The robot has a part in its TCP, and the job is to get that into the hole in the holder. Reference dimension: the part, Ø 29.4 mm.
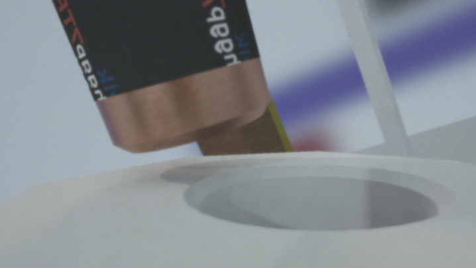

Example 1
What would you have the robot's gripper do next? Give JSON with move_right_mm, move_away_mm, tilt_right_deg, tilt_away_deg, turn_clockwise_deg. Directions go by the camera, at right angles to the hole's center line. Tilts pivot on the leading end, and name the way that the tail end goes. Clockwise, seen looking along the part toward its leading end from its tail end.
{"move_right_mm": 19.5, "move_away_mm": -16.2, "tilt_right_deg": 14, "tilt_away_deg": 5, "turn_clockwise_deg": 0}
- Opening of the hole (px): [315, 186]
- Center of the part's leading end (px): [197, 129]
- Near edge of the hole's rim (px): [344, 224]
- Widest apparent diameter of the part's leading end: 139 px
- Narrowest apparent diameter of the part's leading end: 19 px
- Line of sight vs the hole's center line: 77 degrees
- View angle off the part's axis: 83 degrees
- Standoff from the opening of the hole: 7.7 mm
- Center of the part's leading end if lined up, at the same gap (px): [316, 136]
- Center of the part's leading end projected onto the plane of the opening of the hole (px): [200, 170]
